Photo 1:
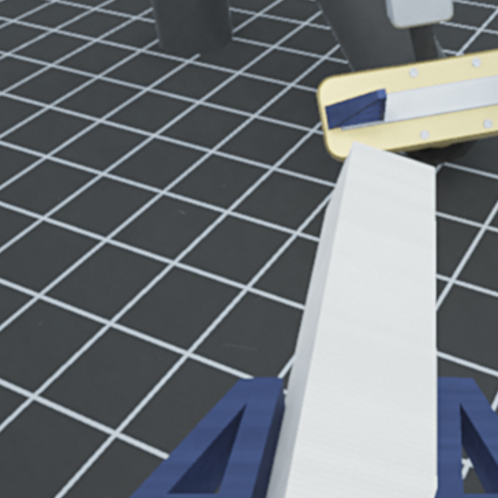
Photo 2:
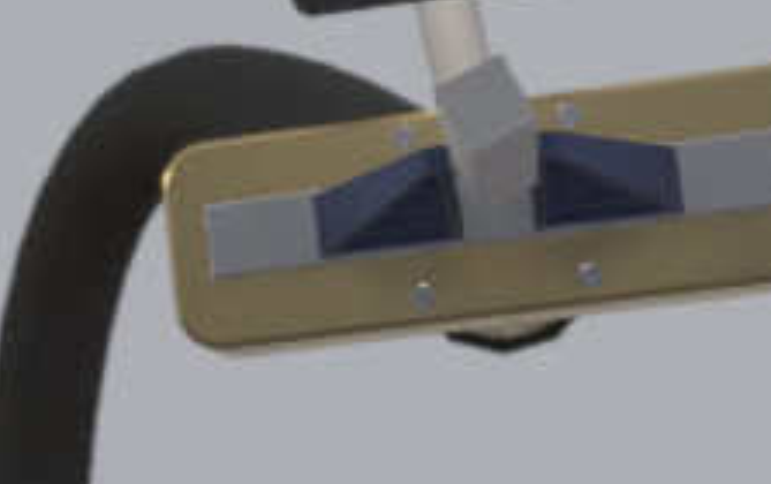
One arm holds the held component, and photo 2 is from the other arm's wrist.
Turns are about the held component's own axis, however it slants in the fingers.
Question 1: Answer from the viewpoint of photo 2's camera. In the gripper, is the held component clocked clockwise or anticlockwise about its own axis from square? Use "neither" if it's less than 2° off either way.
Anticlockwise
